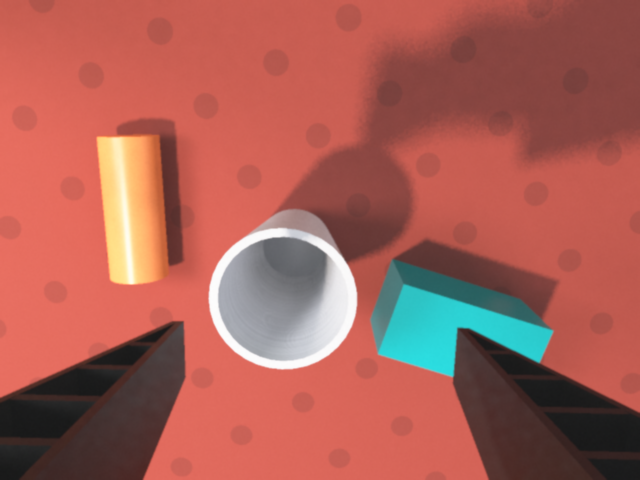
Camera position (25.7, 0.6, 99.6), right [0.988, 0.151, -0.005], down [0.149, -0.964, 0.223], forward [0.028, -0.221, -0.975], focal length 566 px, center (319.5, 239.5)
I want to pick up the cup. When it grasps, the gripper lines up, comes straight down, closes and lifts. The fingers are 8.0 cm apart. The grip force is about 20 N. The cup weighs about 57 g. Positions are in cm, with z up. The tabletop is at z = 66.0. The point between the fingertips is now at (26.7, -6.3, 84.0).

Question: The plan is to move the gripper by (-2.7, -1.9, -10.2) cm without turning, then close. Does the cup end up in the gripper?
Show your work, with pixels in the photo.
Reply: Open fingertips: (175, 290) and (342, 294)
Their height above the table: 7.8 cm
Way in: a finger hits the cup at (353, 302).
Answer: No

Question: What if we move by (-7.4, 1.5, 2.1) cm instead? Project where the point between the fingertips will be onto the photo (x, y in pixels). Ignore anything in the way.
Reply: (35, 290)

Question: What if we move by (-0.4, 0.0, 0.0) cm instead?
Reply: (307, 350)

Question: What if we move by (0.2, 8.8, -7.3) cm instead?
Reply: (359, 65)

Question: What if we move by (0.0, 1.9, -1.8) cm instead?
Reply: (328, 275)

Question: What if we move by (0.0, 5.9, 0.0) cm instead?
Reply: (352, 154)

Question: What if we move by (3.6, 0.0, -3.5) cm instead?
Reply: (420, 326)

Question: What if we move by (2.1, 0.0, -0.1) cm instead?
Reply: (390, 361)

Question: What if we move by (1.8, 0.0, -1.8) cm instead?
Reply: (375, 338)
